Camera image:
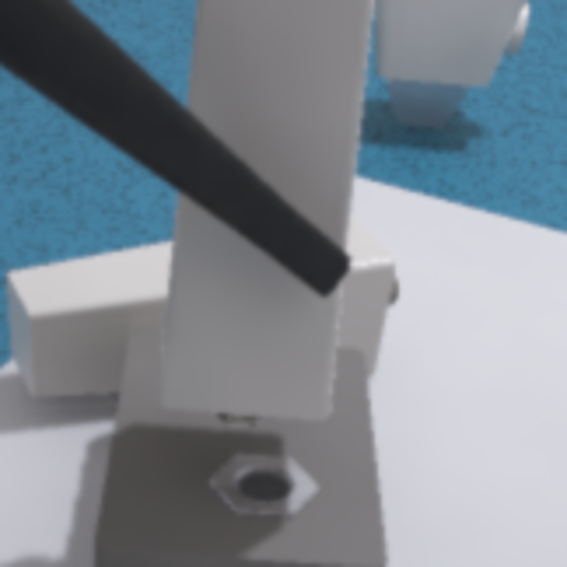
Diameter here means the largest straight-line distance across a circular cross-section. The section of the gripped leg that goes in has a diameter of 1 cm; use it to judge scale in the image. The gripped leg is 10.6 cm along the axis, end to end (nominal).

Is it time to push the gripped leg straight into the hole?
Not yet. Move the gripped leg 6.7 mm to the right and 11.5 mm toward the viewer. Then guide it straight in.
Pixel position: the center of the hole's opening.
[264, 482]
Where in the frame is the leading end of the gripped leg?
[239, 414]
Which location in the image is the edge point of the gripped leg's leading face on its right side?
[262, 417]
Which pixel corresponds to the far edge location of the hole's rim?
[265, 467]
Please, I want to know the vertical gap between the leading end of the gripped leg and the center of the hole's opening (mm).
8.0
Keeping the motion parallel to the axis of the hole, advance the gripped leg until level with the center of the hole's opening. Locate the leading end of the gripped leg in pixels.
[235, 447]
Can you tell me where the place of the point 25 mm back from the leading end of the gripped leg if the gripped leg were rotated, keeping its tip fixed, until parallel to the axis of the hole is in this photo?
[251, 300]
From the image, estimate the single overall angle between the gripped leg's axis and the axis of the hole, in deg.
0
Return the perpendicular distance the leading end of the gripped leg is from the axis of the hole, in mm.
13.3
